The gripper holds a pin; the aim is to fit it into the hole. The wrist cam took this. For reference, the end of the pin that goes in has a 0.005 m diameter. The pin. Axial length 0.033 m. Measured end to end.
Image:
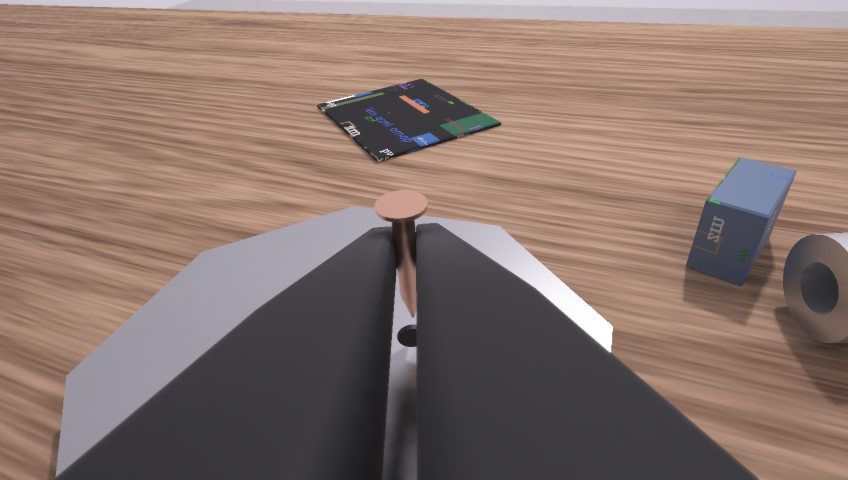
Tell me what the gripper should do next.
It's lined up and straight, so push it straight in.

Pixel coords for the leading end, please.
(413, 316)

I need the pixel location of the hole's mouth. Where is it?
(412, 335)

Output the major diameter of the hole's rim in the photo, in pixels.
31 px

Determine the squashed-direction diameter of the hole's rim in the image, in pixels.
23 px

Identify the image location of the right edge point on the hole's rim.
(427, 333)

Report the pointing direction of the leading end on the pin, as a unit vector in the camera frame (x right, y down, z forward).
[0.06, 0.80, 0.60]

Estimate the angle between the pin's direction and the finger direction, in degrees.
71 deg

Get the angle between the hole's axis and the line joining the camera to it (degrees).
44 deg

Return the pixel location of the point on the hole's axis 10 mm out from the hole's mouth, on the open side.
(409, 306)

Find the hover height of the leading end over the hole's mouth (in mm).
6.4 mm

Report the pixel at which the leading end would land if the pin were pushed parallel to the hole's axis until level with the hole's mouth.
(415, 334)
